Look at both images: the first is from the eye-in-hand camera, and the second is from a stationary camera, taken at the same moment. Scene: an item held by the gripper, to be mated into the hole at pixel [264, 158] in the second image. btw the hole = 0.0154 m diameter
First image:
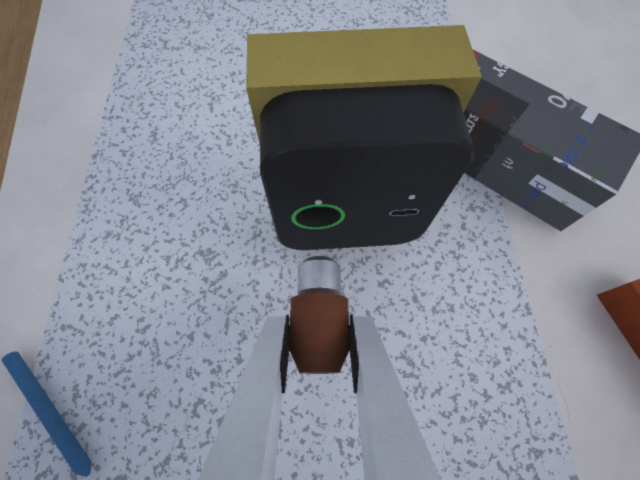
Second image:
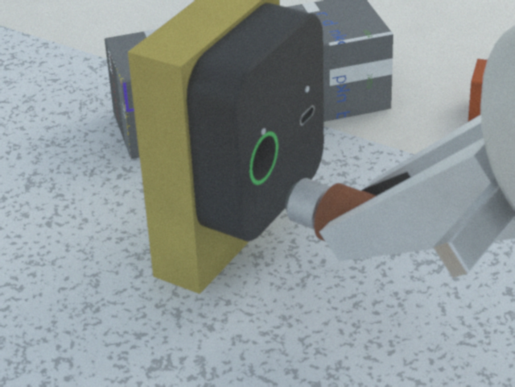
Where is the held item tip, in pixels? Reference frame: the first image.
(319, 261)
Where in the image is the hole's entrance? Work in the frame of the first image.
(318, 217)
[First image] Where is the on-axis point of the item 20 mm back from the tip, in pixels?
(319, 318)
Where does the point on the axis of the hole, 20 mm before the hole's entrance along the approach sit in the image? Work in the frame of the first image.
(322, 274)
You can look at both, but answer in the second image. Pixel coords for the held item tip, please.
(294, 197)
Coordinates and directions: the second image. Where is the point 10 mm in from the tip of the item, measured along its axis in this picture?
(319, 207)
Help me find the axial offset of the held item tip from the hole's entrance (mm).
11.2 mm
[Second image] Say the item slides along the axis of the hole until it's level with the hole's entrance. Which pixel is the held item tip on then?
(264, 188)
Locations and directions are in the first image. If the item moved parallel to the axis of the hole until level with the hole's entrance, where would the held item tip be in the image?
(317, 232)
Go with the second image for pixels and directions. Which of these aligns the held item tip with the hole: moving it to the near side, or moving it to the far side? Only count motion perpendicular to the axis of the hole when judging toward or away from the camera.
near side
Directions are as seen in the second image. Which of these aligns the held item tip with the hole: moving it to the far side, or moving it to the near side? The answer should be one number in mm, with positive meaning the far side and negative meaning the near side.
-7.5
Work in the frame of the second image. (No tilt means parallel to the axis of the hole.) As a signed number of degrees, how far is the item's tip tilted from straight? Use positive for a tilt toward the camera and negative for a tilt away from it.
-3°
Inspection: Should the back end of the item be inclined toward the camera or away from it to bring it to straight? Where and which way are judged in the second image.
The back end should be inclined 3° away from the camera.
